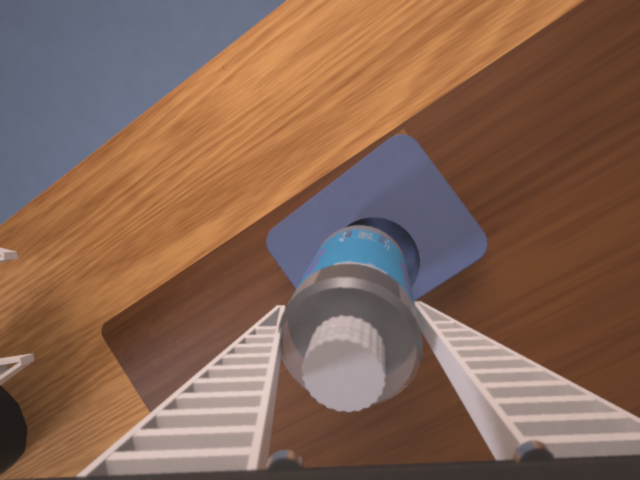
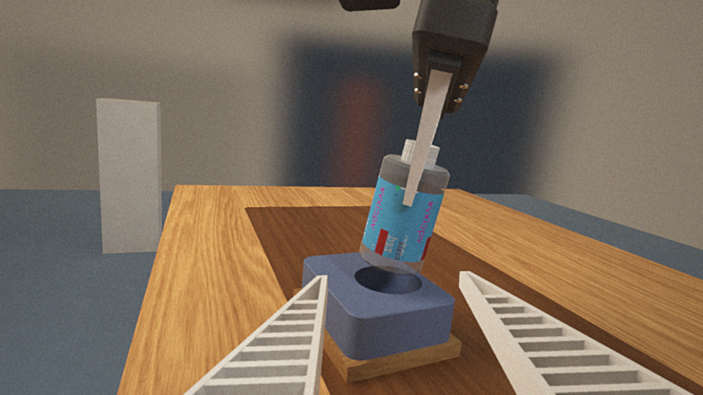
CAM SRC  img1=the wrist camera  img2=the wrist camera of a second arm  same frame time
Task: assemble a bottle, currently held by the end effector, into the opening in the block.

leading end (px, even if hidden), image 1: (359, 267)
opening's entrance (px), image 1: (373, 262)
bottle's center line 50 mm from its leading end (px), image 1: (351, 320)
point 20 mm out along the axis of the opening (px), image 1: (372, 270)
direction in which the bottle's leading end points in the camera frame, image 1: [0.17, -0.26, 0.95]
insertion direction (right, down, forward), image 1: [0.17, -0.11, 0.98]
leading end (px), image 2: (389, 261)
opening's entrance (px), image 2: (388, 278)
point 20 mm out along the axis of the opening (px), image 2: (391, 250)
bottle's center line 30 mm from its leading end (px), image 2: (401, 218)
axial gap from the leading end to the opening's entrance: 15 mm
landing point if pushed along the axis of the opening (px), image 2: (387, 282)
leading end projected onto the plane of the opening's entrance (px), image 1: (361, 262)

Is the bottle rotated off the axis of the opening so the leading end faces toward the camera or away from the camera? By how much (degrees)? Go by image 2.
away, 0.5°

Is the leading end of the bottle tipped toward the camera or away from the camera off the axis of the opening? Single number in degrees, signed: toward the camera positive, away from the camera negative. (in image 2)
-0.5

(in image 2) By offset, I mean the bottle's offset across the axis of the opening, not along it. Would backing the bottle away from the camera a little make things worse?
No

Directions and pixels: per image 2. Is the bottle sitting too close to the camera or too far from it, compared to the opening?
Too close

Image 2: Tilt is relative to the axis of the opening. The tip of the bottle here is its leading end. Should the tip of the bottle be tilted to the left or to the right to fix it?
The tip should be tilted to the right.
